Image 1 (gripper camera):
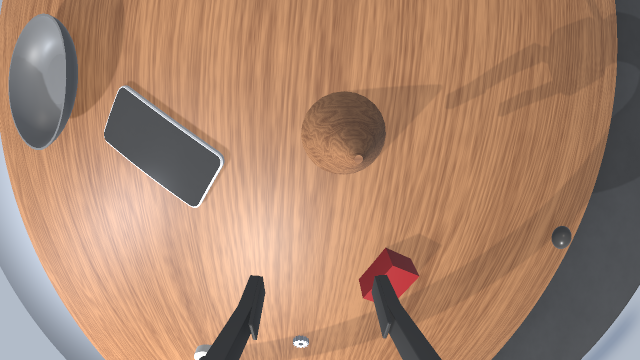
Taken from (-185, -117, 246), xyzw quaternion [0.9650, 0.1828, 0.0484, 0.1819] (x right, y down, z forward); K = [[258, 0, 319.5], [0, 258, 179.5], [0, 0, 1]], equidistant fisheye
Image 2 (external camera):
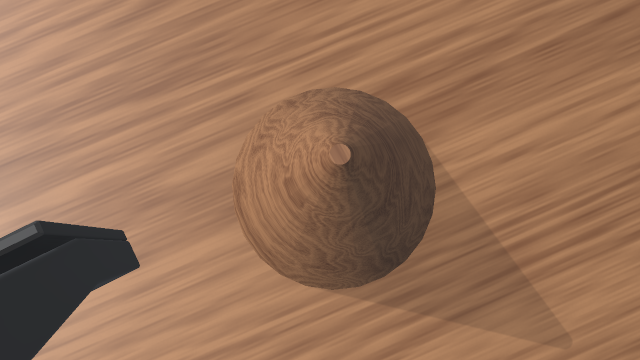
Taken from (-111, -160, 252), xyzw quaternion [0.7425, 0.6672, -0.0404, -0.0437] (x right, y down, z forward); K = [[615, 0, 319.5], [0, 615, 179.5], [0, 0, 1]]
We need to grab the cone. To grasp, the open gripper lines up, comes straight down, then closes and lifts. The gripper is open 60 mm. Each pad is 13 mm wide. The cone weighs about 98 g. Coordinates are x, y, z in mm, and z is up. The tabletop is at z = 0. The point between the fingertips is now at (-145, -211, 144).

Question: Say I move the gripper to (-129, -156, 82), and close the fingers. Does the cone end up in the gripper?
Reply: No.

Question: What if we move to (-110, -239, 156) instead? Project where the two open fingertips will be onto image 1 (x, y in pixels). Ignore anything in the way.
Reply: (306, 340) and (401, 334)

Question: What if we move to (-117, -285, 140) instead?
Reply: (276, 350) and (355, 350)
